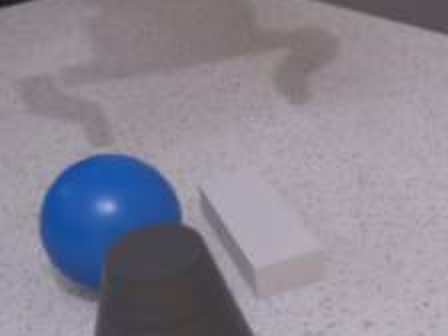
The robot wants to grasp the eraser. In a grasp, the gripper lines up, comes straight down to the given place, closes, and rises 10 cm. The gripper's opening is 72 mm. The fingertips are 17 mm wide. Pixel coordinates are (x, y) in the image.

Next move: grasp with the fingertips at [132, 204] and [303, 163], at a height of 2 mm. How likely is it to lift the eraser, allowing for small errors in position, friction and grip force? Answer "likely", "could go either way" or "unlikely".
unlikely
